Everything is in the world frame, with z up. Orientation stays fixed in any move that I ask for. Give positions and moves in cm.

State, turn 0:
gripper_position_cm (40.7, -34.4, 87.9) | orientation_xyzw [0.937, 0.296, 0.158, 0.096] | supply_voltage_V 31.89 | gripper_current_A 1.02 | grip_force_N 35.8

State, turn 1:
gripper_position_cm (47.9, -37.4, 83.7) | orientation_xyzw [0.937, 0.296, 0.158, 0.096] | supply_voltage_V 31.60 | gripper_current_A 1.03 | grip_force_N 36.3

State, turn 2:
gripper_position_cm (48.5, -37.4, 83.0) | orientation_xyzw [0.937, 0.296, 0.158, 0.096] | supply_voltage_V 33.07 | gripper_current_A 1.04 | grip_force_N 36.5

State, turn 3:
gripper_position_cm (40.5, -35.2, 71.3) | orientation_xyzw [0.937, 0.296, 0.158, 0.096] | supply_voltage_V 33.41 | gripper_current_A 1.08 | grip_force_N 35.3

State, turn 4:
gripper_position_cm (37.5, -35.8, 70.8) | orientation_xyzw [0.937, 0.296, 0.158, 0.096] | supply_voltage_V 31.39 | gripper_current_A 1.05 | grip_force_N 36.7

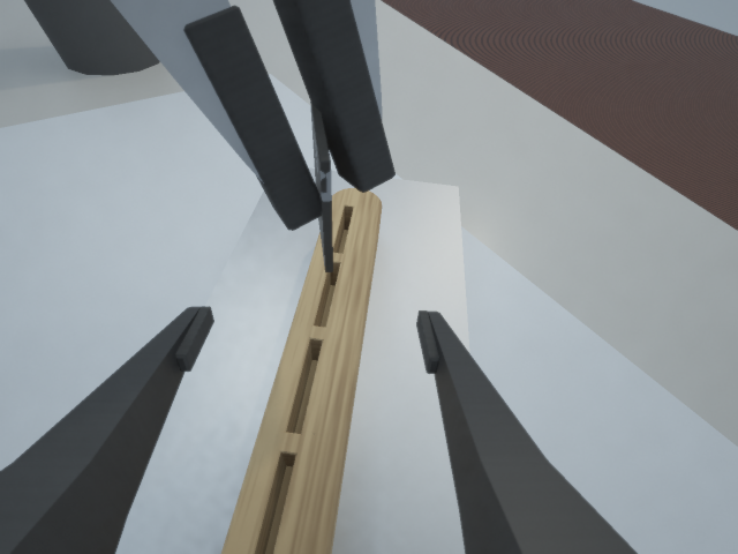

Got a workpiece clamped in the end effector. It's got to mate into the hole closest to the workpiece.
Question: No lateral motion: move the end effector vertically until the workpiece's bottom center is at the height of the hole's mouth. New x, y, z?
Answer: (37.5, -35.8, 68.7)
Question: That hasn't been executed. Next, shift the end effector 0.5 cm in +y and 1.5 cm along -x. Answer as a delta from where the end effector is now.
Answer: (-1.5, 0.5, 0.0)
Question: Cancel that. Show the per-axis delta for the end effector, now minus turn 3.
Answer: (-3.0, -0.6, -0.5)
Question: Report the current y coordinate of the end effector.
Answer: -35.8
